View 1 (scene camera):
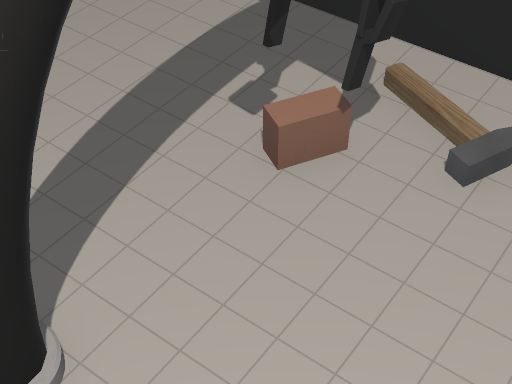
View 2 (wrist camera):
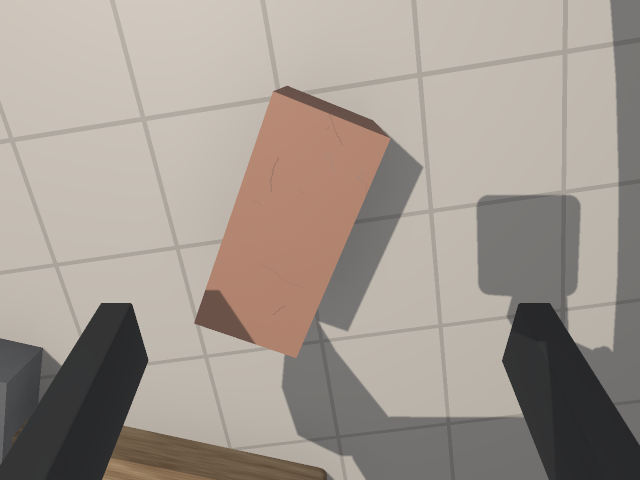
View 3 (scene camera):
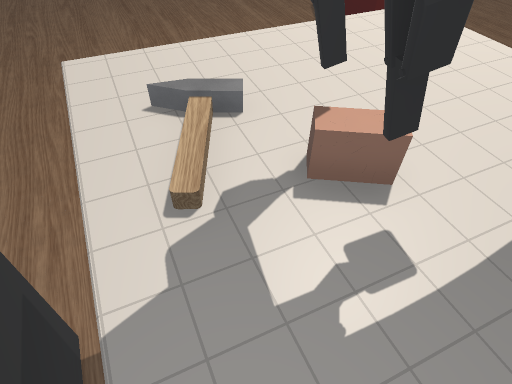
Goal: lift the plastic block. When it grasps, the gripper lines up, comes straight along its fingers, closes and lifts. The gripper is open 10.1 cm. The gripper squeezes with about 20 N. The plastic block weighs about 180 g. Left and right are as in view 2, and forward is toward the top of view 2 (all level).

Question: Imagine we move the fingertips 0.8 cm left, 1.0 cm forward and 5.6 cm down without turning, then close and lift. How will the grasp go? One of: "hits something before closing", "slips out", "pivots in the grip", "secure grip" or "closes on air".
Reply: secure grip
